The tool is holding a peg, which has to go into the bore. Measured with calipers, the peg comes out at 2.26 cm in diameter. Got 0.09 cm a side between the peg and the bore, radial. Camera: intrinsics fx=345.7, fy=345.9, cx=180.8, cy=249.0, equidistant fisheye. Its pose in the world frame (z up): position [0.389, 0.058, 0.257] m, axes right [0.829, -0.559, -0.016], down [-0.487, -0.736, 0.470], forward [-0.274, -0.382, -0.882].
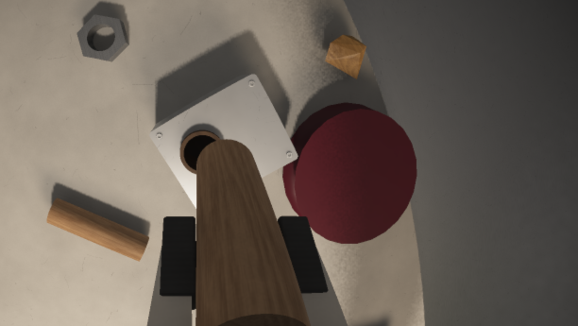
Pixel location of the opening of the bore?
(202, 153)
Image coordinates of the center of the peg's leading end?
(225, 166)
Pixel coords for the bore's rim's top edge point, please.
(202, 135)
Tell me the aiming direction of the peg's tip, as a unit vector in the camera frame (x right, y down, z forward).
[0.04, -0.60, 0.80]
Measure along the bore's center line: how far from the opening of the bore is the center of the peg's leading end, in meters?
Hard to tell when looking along the axis: roughly 0.077 to 0.101 m. A look from the side would settle it.
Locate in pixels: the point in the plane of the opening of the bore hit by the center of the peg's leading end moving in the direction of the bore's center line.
(210, 131)
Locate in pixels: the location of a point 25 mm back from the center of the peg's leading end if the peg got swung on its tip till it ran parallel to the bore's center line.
(234, 186)
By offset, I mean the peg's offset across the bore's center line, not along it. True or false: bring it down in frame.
True
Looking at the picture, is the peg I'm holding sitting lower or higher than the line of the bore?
higher
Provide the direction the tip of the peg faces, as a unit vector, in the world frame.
[0.11, 0.12, -0.99]
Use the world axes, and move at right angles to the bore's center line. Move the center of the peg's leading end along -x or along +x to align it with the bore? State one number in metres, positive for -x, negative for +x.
0.012
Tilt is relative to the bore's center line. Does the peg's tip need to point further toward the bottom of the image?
Yes
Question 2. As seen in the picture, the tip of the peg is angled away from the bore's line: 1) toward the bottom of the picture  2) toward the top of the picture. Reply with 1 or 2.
2
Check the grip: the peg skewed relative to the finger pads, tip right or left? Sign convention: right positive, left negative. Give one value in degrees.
1
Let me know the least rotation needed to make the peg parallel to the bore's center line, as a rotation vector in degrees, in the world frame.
[-7, 6, 0]
